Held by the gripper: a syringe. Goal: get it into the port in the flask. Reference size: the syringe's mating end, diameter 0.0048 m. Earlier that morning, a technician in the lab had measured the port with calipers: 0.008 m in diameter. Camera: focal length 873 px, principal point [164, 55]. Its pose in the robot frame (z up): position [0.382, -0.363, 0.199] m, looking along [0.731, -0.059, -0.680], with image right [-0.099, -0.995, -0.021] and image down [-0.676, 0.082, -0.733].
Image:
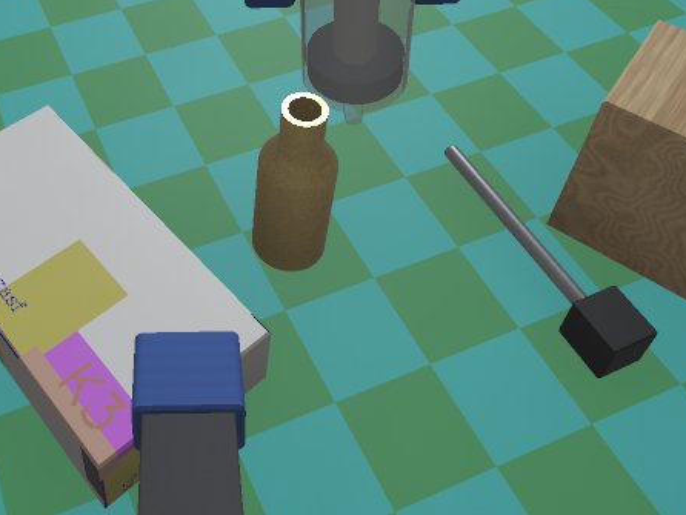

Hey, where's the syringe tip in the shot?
[353, 118]
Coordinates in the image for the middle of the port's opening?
[305, 109]
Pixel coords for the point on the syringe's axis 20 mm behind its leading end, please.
[355, 55]
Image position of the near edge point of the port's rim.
[302, 121]
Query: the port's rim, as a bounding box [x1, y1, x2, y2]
[287, 96, 322, 121]
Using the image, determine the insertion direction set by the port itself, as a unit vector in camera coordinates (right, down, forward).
[0.02, 0.73, 0.68]
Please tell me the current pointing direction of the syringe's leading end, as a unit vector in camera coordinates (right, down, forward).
[0.13, 0.71, 0.69]
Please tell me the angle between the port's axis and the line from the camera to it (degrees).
44 degrees
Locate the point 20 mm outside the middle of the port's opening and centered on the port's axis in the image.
[313, 45]
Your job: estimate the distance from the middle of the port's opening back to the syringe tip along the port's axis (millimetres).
3.2 mm
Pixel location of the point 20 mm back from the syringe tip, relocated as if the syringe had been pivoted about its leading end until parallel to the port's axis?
[365, 53]
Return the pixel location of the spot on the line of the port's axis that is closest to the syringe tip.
[306, 99]
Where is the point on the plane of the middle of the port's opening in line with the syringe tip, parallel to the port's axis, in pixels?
[351, 128]
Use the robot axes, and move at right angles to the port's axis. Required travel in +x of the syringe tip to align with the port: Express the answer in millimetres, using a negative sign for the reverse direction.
+7.2
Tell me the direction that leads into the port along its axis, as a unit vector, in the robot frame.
[0.00, 0.00, -1.00]
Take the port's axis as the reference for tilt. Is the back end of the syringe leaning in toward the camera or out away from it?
toward
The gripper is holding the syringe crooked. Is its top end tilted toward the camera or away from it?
toward
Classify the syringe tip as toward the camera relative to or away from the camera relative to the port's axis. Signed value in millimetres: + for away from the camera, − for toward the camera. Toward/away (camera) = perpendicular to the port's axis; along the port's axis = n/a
-3.7
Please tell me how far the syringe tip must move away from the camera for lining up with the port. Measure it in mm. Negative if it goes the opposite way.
+3.7
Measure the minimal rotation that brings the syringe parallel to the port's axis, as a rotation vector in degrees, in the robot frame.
[6, 1, 0]
